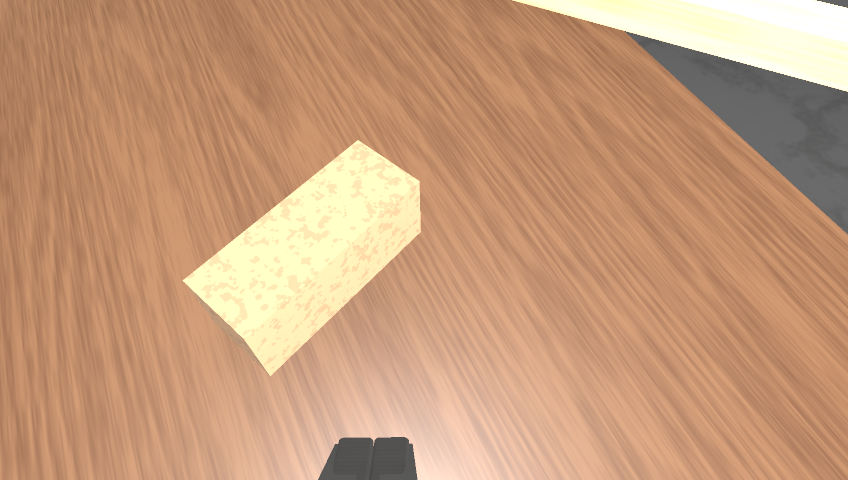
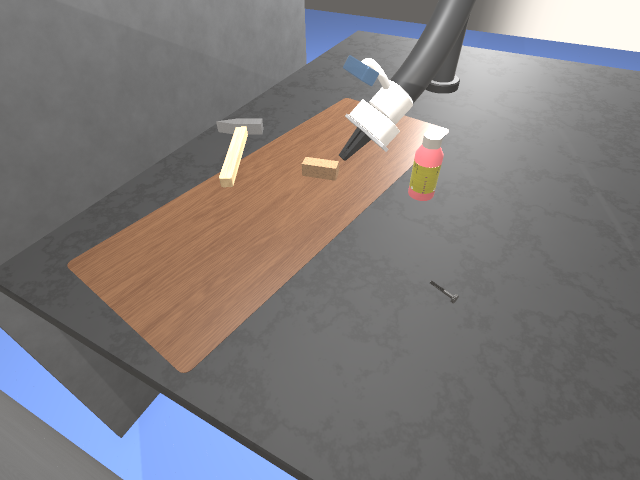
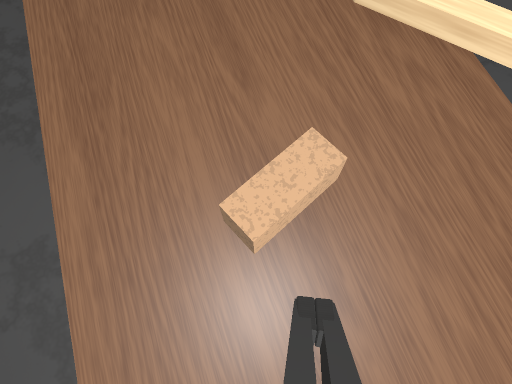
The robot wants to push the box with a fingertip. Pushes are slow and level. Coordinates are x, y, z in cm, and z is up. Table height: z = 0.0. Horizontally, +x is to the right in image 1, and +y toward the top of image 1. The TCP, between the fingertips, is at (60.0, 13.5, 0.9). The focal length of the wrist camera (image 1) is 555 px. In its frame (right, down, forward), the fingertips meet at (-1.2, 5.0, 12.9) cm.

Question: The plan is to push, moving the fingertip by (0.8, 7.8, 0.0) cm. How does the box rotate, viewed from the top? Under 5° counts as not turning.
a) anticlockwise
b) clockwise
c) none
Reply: a
